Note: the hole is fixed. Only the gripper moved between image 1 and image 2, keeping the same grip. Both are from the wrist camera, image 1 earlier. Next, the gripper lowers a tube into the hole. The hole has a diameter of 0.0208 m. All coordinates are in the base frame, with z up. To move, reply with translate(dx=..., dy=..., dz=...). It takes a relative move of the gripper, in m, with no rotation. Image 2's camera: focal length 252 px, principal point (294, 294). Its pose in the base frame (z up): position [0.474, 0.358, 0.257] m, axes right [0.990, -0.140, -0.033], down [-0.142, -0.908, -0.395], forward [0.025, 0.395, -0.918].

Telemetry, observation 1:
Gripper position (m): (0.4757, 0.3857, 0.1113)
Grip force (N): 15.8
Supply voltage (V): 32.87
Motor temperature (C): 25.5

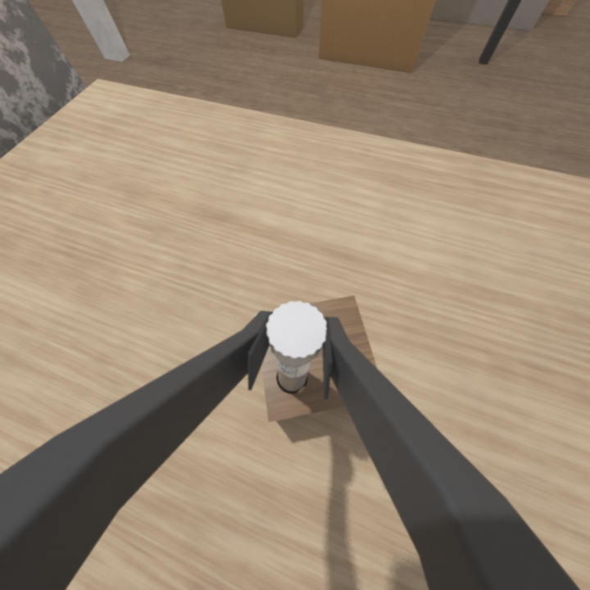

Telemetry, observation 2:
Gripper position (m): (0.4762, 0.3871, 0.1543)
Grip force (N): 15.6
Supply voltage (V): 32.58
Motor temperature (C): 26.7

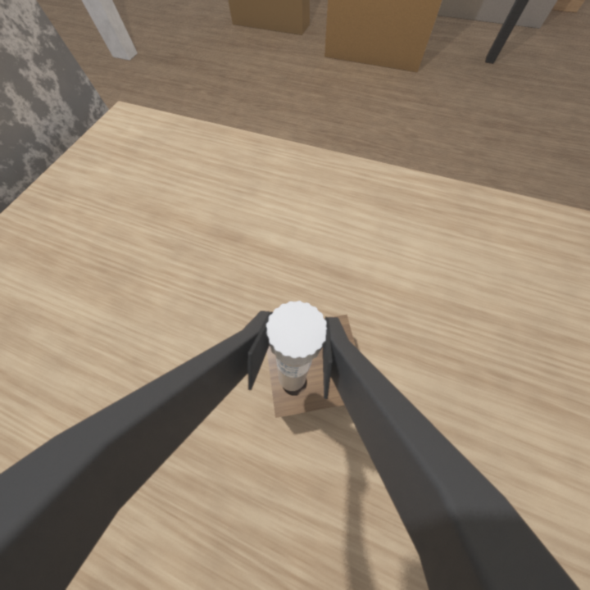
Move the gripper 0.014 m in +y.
translate(dx=0.0000, dy=0.0140, dz=0.0000)
